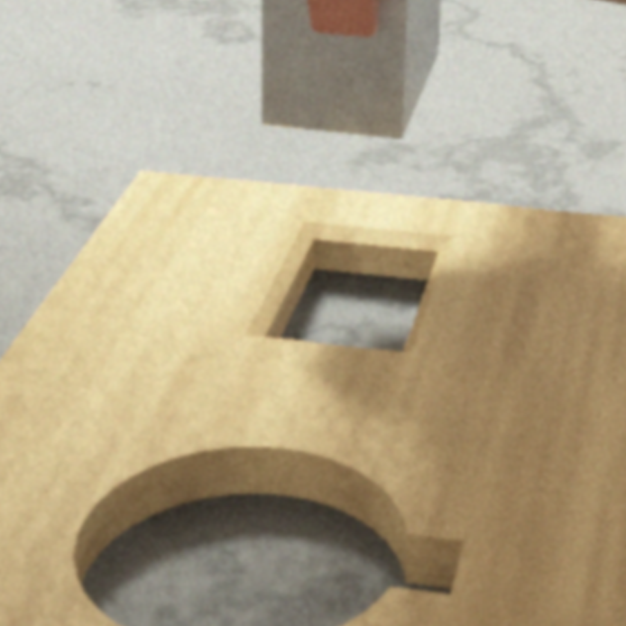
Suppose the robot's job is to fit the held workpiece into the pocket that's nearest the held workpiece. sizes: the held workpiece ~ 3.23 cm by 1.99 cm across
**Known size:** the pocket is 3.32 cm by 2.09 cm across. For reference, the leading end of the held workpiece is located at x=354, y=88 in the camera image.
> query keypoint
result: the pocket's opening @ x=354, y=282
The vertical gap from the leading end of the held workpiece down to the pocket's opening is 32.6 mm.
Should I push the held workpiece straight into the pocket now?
Yes. It's lined up and straight, so guide it straight in.

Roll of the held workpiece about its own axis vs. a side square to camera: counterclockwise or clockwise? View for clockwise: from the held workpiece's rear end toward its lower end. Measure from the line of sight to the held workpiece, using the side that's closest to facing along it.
clockwise

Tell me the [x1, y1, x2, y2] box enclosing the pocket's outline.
[261, 227, 439, 344]

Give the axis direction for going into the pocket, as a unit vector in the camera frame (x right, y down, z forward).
[-0.02, 0.90, 0.43]

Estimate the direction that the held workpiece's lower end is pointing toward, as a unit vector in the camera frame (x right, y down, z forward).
[-0.04, 0.90, 0.43]

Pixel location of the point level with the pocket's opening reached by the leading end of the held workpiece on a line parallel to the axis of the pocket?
x=354, y=282

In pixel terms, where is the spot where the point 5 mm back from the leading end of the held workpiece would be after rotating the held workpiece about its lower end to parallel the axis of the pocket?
x=354, y=56
